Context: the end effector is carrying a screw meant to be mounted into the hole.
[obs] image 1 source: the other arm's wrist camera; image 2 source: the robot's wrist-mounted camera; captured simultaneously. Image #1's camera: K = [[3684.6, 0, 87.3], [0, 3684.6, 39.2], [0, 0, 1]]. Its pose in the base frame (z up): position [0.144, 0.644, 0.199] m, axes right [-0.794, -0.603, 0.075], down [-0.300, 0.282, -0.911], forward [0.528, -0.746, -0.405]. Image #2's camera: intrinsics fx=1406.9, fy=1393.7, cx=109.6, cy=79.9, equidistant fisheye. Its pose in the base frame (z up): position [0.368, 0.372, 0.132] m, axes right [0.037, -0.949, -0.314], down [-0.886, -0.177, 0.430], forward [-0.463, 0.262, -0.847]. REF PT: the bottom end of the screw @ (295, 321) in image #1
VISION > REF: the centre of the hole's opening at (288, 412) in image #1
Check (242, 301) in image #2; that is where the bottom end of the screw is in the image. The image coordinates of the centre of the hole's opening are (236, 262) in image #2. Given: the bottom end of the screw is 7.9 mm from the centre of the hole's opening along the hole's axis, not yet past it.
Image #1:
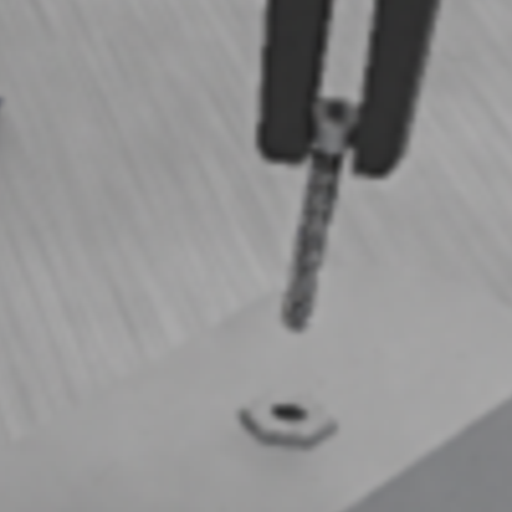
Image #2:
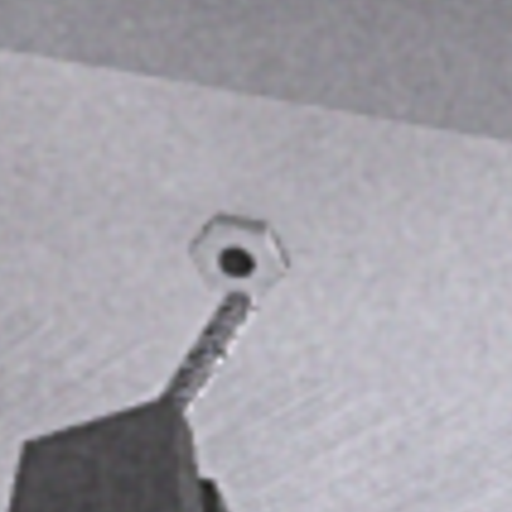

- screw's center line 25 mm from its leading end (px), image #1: (336, 111)
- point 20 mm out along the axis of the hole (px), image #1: (310, 218)
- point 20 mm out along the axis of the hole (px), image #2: (173, 401)
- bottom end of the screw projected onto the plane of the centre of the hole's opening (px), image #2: (263, 251)
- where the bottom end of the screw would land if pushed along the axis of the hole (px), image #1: (287, 397)
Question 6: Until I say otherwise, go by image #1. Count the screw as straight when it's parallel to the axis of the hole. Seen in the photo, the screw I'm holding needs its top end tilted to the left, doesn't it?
Yes
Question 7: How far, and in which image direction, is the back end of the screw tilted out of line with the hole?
4° to the right
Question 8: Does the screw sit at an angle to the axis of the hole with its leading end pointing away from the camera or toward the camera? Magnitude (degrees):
away, 14 degrees
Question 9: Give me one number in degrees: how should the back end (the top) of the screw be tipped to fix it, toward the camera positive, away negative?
-14°
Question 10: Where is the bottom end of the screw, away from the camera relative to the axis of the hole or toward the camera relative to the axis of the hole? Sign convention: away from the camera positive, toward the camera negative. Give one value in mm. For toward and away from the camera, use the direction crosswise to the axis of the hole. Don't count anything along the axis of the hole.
2.9
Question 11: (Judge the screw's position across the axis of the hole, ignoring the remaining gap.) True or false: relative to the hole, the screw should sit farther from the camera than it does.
False
